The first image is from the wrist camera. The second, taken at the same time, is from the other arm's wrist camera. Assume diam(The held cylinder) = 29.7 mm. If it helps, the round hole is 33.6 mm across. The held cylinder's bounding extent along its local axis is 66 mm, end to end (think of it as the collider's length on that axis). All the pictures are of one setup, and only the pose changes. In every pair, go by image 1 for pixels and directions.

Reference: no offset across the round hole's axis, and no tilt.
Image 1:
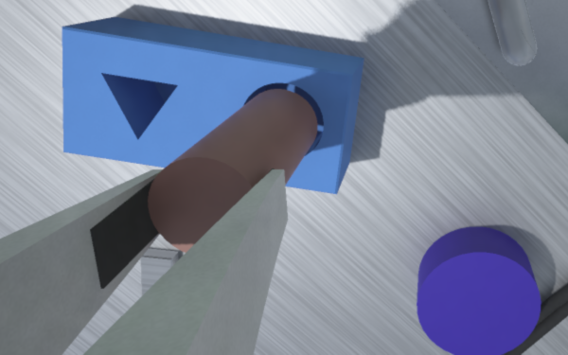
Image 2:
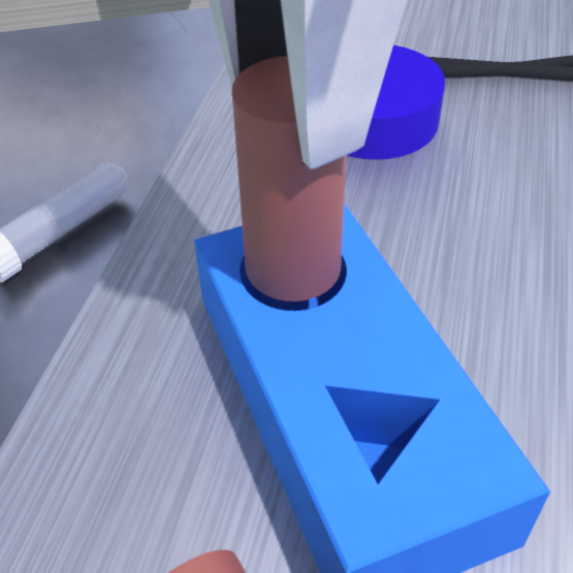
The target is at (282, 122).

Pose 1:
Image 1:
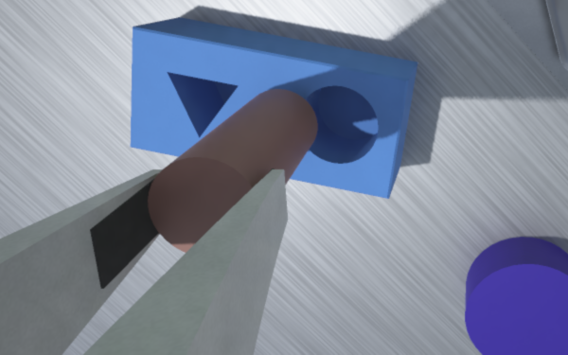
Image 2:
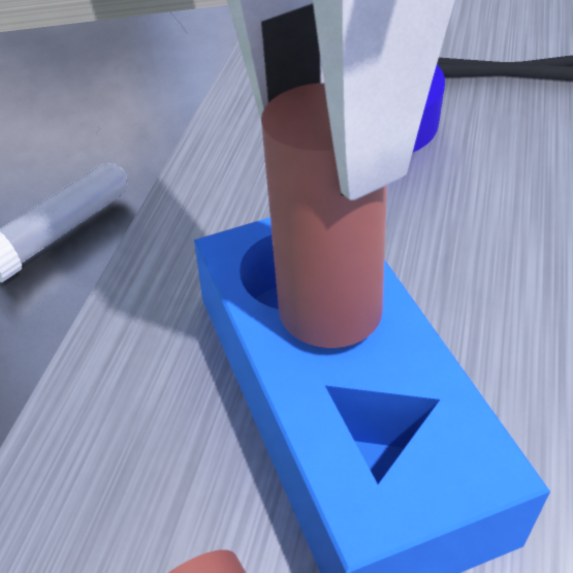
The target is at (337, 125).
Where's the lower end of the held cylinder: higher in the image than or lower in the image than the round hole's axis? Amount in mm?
Higher, 1.3 mm

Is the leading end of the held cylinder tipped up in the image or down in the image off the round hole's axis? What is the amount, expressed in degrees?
0°

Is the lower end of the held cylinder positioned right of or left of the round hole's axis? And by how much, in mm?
Left, 22.0 mm

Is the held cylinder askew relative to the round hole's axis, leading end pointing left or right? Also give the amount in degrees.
Left, 5°
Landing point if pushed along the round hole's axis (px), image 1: (284, 120)
